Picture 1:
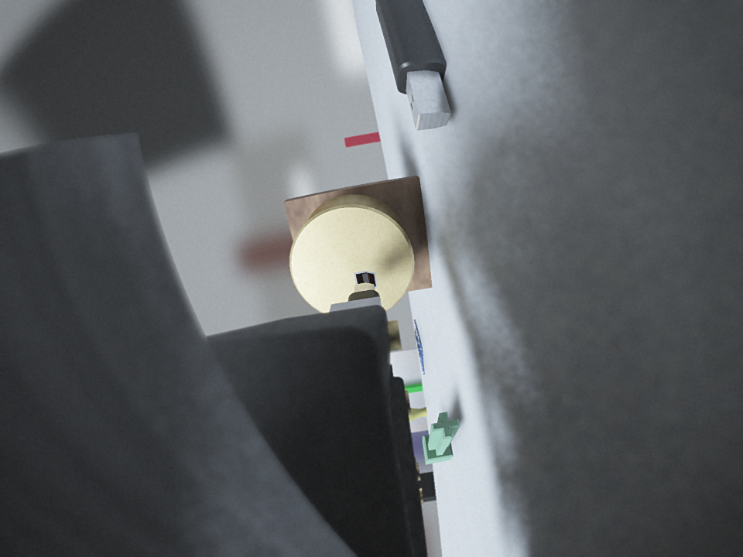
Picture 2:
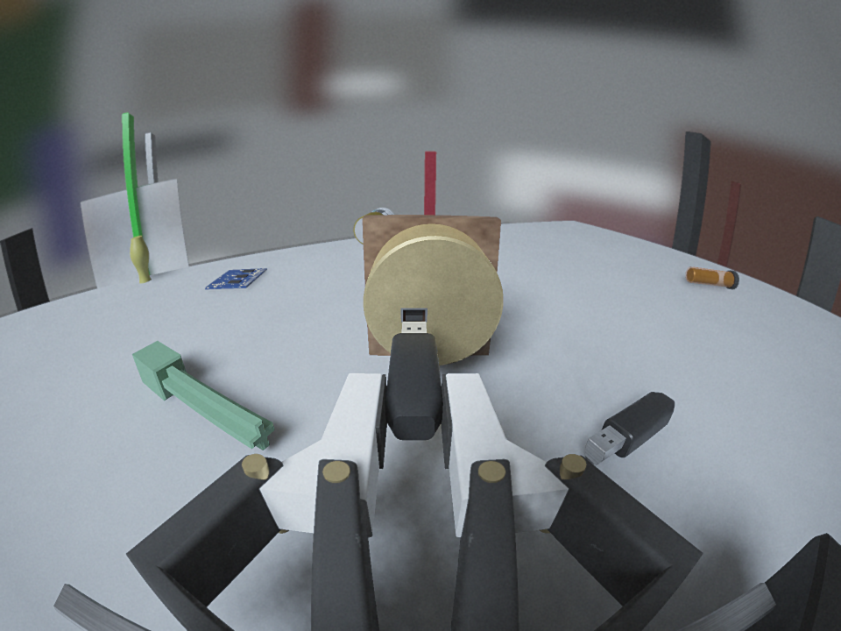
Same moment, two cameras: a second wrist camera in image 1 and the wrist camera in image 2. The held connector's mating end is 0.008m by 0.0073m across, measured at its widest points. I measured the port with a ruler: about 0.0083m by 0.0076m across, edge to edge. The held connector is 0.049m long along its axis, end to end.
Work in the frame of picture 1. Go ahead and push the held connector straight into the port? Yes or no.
Yes. It's lined up and straight, so slide it straight in.
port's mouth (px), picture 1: (366, 281)
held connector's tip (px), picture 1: (365, 291)
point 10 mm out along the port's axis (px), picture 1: (366, 292)
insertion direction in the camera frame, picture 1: [-0.01, -0.42, 0.91]
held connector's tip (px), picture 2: (414, 330)
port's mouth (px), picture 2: (414, 319)
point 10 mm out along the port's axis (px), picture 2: (414, 331)
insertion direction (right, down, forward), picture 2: [-0.01, -0.42, 0.91]
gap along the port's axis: 9.6 mm
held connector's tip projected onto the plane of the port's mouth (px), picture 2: (414, 318)
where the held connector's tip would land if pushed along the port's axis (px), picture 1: (365, 281)
